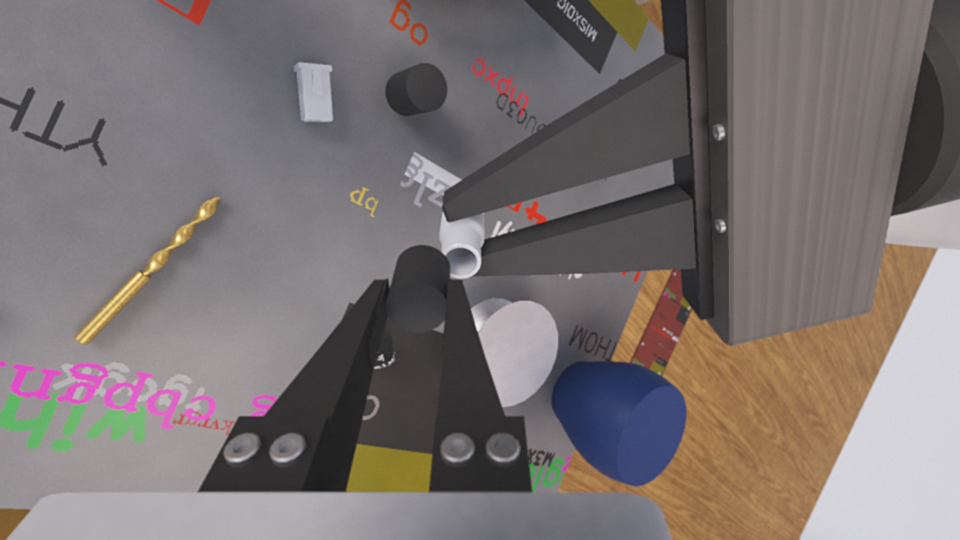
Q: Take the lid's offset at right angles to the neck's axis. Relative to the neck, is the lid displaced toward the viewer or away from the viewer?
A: Away from the viewer
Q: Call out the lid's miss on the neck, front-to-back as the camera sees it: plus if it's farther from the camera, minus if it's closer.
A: +4.2 mm
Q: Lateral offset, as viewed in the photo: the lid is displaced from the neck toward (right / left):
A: Left
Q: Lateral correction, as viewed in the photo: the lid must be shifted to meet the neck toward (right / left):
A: Right
